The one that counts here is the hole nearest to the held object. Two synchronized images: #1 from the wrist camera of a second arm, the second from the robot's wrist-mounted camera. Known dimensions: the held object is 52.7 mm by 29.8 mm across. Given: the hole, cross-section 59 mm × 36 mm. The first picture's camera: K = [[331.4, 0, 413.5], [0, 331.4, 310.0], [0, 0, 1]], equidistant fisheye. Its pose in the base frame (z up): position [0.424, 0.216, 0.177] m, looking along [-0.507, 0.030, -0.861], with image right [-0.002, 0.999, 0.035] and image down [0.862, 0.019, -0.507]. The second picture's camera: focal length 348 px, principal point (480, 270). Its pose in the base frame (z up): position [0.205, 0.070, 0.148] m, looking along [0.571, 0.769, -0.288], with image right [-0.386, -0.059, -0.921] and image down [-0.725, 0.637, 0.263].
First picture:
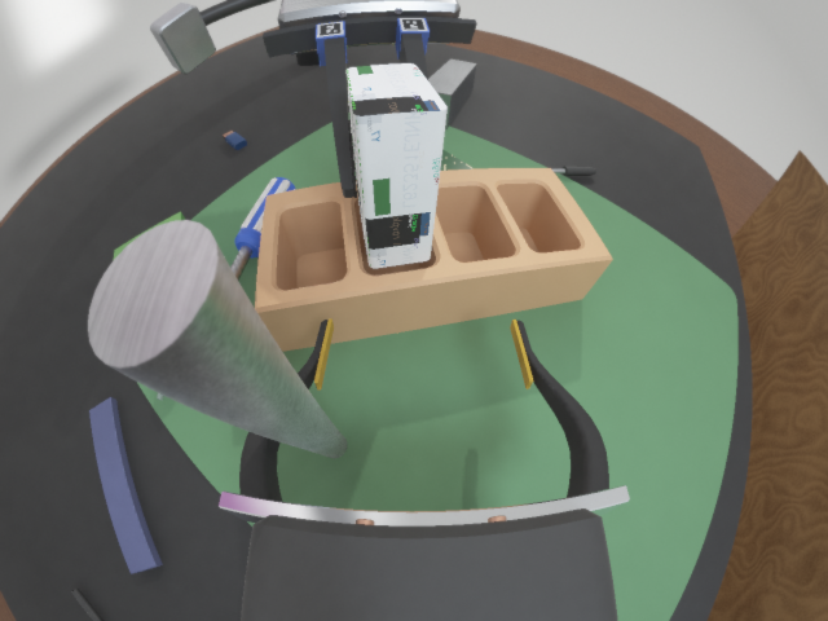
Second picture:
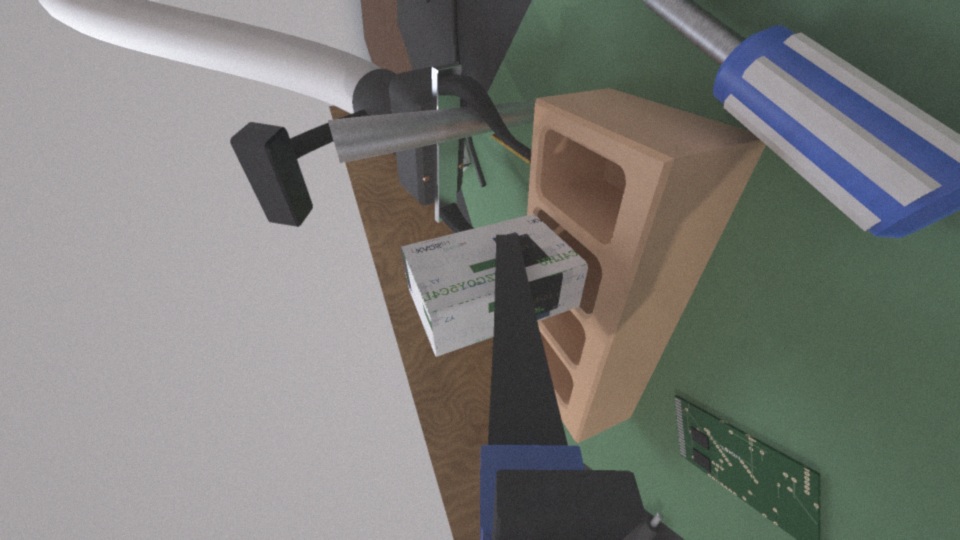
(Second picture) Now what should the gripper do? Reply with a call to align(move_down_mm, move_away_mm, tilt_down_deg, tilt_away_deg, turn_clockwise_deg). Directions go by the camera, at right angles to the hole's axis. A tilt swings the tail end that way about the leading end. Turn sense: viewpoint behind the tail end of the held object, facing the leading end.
align(2.0, -1.3, 0, 0, 0)
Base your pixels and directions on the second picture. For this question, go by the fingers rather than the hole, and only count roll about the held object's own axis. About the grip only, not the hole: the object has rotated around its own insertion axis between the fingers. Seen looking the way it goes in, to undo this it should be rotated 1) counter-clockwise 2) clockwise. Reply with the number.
2
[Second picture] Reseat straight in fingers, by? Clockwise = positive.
+2°
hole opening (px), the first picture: (392, 225)
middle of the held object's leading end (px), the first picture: (391, 225)
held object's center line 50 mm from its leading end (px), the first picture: (390, 142)
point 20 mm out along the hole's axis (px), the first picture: (391, 196)
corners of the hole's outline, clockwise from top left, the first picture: (353, 195), (413, 187), (439, 263), (364, 274)
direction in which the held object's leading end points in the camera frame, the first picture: [-0.04, 0.51, 0.86]
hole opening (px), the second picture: (560, 260)
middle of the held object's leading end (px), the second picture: (554, 258)
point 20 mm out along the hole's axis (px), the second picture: (527, 270)
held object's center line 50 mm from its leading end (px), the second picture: (468, 283)
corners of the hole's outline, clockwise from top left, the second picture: (535, 206), (601, 265), (587, 320), (530, 257)
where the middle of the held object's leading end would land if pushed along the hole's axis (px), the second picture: (557, 257)
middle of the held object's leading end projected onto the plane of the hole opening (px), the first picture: (391, 228)
